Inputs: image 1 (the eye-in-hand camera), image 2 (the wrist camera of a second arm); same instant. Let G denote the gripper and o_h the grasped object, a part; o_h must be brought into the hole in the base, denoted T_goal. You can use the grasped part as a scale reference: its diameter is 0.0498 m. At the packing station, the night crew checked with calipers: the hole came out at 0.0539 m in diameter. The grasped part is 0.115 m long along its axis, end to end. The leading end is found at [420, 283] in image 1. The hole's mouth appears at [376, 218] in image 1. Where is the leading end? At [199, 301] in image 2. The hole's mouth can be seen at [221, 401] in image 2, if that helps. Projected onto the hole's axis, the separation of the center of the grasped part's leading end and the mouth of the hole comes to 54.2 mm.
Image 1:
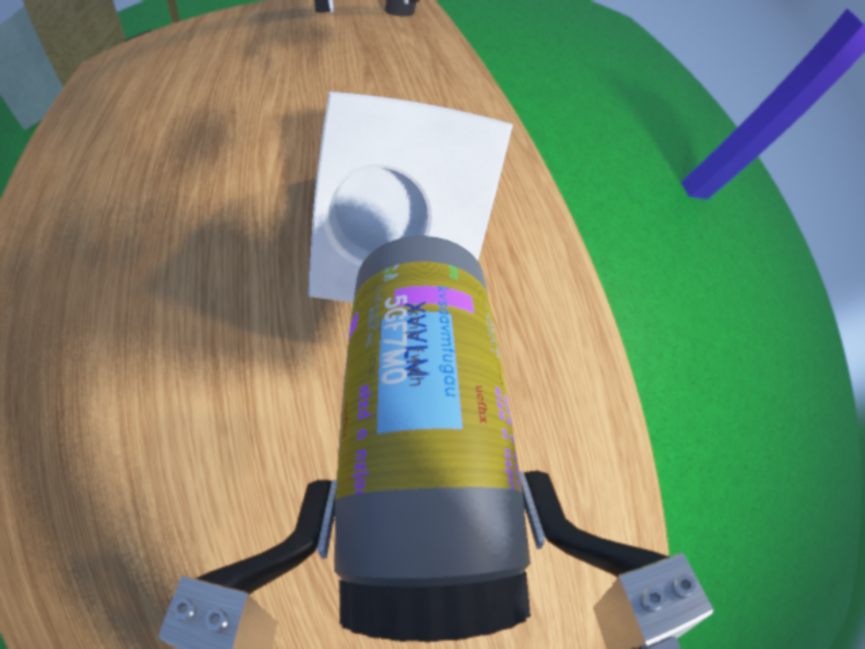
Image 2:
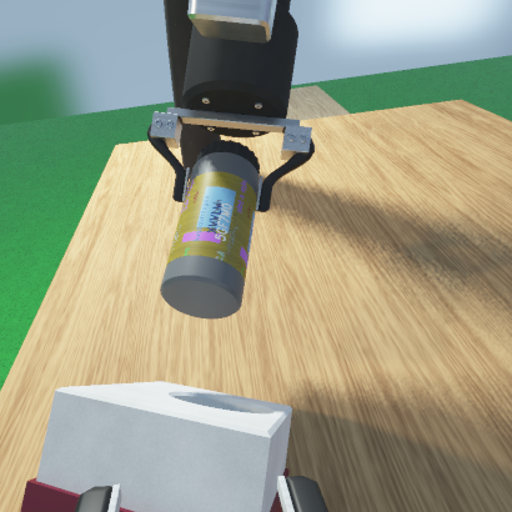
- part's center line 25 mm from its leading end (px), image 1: [422, 334]
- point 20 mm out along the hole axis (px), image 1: [372, 228]
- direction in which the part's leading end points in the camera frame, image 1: [-0.05, -0.78, 0.62]
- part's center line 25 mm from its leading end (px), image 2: [207, 266]
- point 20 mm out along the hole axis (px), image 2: [226, 364]
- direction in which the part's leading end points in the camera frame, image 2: [-0.17, 0.86, -0.48]
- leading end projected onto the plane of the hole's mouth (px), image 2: [185, 392]
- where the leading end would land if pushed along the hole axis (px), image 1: [418, 241]
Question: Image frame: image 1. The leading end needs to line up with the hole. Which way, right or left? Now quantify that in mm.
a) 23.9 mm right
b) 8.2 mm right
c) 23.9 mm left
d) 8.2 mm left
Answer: c
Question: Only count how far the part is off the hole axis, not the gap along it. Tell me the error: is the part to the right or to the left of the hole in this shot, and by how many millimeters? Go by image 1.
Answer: To the right, 23.9 millimeters
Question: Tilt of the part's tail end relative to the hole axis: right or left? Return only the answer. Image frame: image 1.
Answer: right
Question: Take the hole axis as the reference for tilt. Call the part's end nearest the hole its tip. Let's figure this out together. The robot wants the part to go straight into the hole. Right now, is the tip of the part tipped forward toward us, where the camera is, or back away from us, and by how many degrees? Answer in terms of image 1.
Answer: Forward toward us, 20 degrees.
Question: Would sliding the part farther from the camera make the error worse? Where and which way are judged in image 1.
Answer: Yes
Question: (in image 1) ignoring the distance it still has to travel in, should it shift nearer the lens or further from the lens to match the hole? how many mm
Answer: nearer the lens, 8.9 mm
